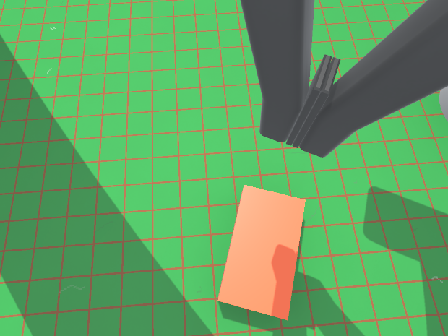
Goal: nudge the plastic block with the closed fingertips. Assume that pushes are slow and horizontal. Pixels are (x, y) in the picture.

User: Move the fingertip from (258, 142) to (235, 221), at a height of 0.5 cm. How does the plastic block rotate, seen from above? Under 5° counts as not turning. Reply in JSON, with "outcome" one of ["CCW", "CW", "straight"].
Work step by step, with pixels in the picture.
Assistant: In the picture, it goes mostly down.
The center of mass is at (261, 249).
The push's line passes left of the center of mass.
Pushing down, left of the center of mass, turns it counterclockwise.
Answer: {"outcome": "CCW"}
